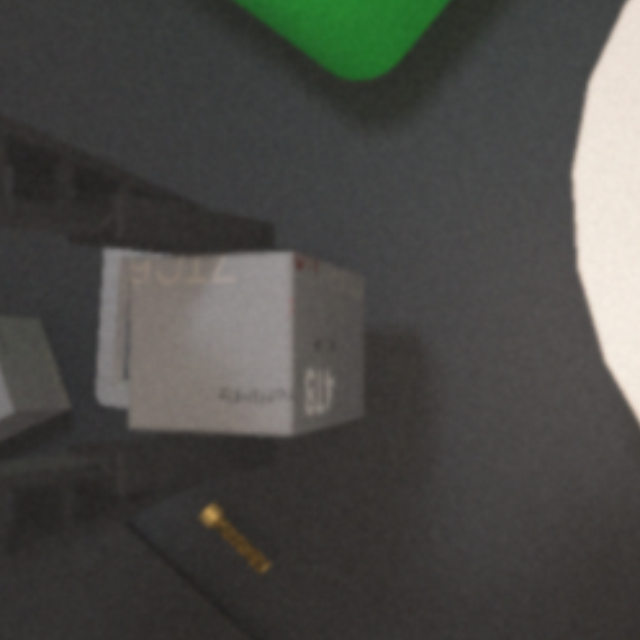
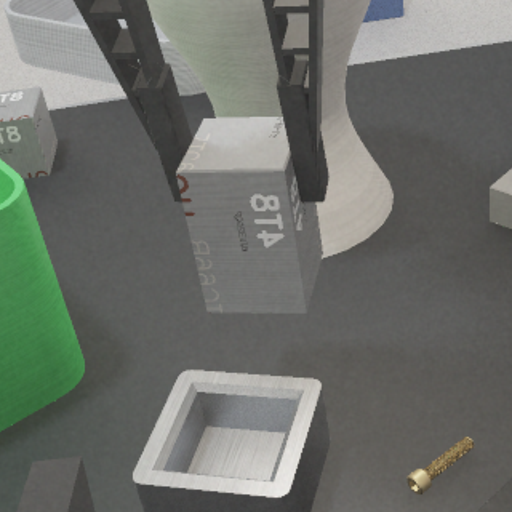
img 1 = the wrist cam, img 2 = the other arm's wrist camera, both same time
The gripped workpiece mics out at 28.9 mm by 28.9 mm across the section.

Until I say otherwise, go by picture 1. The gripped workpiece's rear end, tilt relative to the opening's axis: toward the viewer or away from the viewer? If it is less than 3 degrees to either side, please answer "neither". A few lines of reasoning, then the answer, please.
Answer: If it were straight, the gripped workpiece would be seen about 19° from end-on
It's seen about 18° from end-on
Its rear end leans 19 - 18 = 1° toward the viewer, so its tip points away from the viewer
Final answer: neither

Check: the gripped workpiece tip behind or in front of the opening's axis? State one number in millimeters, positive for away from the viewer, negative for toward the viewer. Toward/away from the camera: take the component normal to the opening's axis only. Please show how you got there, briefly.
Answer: Picture 1: tip at [297, 346], opening at [174, 325]
Picture 2: tip at [267, 283], opening at [230, 428]
Let g be the gap along the axis, d the offset away from picture 1's camera, and s the offset downward in picture 1
s ≈ 3.5 mm
In picture 1 it looks -26.0 mm out along the axis: 0.45 g + 0.89 d - 0.02 s = -26.0
In picture 2 it looks 38.2 mm out along the axis: 0.71 g - 0.64 d - 0.31 s = 38.2
Solving: g = 20.0 mm, d = -39.2 mm
Final answer: -39.2

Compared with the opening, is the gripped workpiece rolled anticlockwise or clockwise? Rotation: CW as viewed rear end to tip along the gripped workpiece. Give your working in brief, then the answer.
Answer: Across its tip, its midline runs from [297, 412] to [297, 280]
Matched to the opening, that would run from [293, 412] to [301, 280]
So it's rolled about 4° anticlockwise
Final answer: Anticlockwise
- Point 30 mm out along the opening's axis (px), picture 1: [112, 321]
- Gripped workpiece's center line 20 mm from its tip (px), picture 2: [257, 227]
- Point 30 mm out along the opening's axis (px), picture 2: [211, 347]
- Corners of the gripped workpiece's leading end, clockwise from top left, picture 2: [232, 255], [321, 255], [305, 313], [210, 312]
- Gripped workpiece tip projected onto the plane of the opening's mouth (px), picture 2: [276, 334]
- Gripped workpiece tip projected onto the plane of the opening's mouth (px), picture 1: [325, 347]

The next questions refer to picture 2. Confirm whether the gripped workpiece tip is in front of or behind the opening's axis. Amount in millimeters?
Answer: 34.8 mm behind

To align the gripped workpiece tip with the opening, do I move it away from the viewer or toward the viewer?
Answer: Toward
